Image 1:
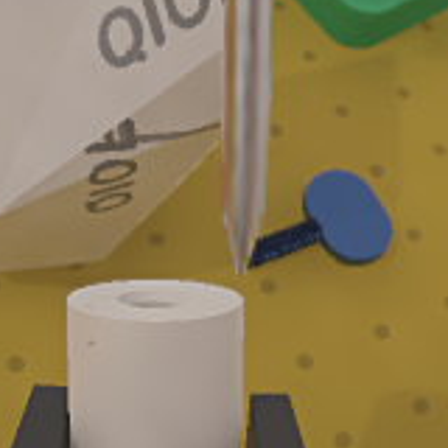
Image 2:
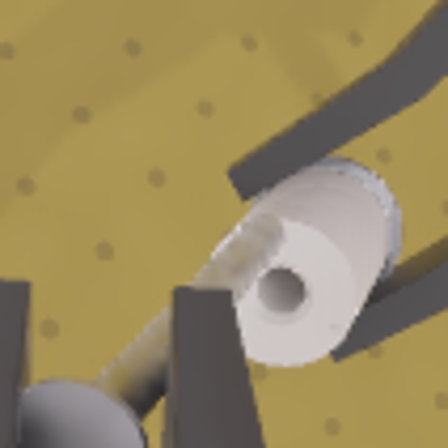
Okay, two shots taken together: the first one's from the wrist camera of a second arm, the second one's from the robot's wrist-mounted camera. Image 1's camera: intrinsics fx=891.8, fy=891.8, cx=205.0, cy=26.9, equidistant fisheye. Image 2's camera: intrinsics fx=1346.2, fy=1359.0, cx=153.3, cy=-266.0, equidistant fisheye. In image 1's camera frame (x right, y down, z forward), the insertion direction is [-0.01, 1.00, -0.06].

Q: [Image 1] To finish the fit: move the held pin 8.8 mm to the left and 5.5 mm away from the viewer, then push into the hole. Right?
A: Not yet. Swing the held pin's rear end 3° away from the viewer, pivoting on its leading end. Then make that move, and guide it straight in.
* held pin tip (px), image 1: (241, 274)
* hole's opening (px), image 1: (155, 298)
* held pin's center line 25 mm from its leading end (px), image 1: (248, 21)
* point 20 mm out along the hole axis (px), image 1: (155, 110)
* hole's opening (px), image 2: (279, 293)
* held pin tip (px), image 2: (276, 220)
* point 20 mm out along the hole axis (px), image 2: (235, 353)
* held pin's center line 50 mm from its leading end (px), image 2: (153, 361)
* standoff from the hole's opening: 3.9 mm
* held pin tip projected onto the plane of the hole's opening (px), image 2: (284, 211)
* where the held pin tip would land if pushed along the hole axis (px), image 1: (240, 312)
